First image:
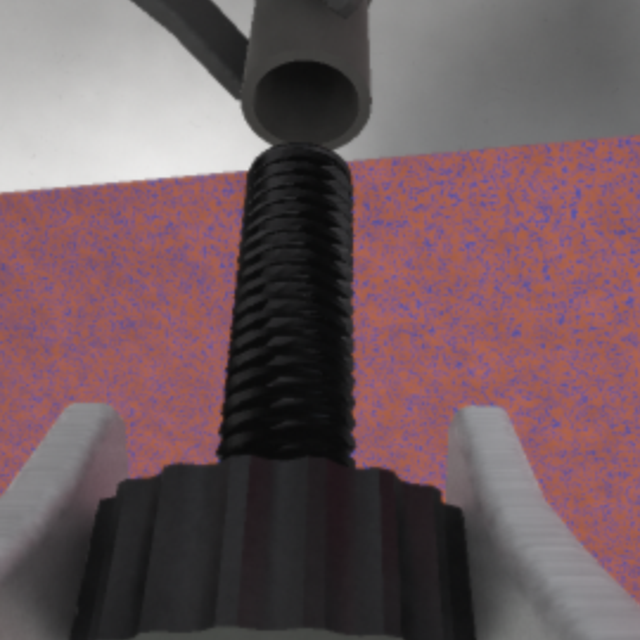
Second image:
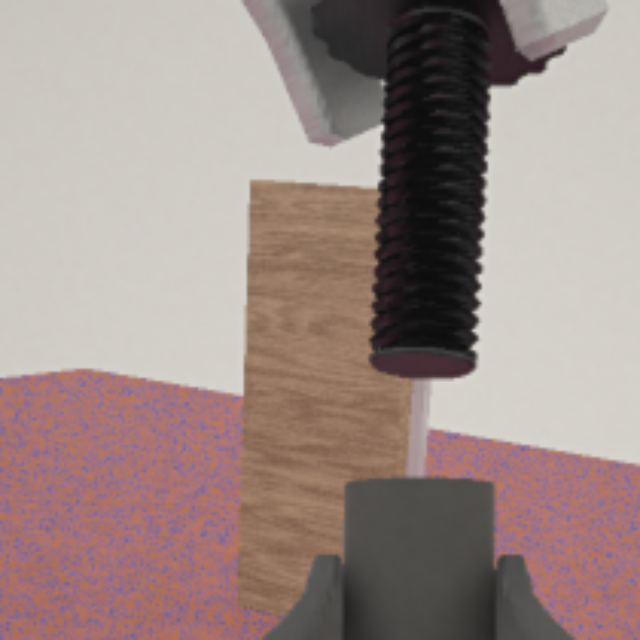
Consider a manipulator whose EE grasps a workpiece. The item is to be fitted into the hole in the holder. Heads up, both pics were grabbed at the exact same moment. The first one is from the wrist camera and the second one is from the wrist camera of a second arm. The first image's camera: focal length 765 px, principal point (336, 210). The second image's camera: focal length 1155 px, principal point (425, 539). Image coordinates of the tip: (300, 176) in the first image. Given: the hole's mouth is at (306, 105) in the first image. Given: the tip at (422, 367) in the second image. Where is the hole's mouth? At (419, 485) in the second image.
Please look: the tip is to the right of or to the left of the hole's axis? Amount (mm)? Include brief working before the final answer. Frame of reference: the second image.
Tip at (422, 367), hole at (419, 485)
Gap along the axis ≈ 16.8 mm
Pushed straight in, it lands at (422, 485)
Its miss has a component of 3.1 px right
Scale that way ≈ 7.06 px/mm
Offset = 3.1 / 7.06 = 0.4 mm
Answer: right, 0.4 mm
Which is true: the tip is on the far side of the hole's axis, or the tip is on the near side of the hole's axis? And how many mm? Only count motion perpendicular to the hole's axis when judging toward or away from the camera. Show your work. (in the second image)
The second image: tip at (422, 367), hole at (419, 485)
The first image: tip at (300, 176), hole at (306, 105)
Let g be the gap along the axis, d the offset away from the second image's camera, and s the offset to the right in the second image
s ≈ 0.4 mm
In the second image it looks 16.7 mm out along the axis: 1.0 g - 0.1 d = 16.7
In the first image it looks -0.2 mm across the axis (right is positive): 0.76 d - 0.65 s = -0.2
Solving: g = 16.7 mm, d = 0.1 mm
Answer: far side, 0.1 mm
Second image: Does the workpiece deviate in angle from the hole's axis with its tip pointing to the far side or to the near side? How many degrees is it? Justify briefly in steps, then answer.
Tip at (422, 367)
50 mm back along its center line: (440, 34)
If it were straight, that would be at (422, 24)
The difference has a component of 8.6 px to the far side
At about 3.37 px/mm, that's 8.6 / 3.37 = 2.6 mm
Its rear end leans asin(2.6 / 50) = 3° that way, so its tip points to the near side
Answer: near side, 3°
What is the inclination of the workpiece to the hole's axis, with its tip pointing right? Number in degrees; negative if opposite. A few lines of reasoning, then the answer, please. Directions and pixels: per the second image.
Tip at (422, 367)
50 mm back along its center line: (440, 34)
If it were straight, that would be at (422, 24)
The difference has a component of 17.9 px right
At about 6.86 px/mm, that's 17.9 / 6.86 = 2.6 mm
Its rear end leans asin(2.6 / 50) = 3° that way, so its tip points left
Answer: -3
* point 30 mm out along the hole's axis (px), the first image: (298, 241)
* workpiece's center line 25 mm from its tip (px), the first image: (293, 321)
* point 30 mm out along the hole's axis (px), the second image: (419, 275)
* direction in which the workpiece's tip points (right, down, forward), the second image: [-0.05, 0.99, -0.10]
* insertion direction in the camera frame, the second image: [0.00, 1.00, -0.05]
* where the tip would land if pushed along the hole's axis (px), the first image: (304, 106)
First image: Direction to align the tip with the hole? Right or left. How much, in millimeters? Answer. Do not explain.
right, 0.2 mm
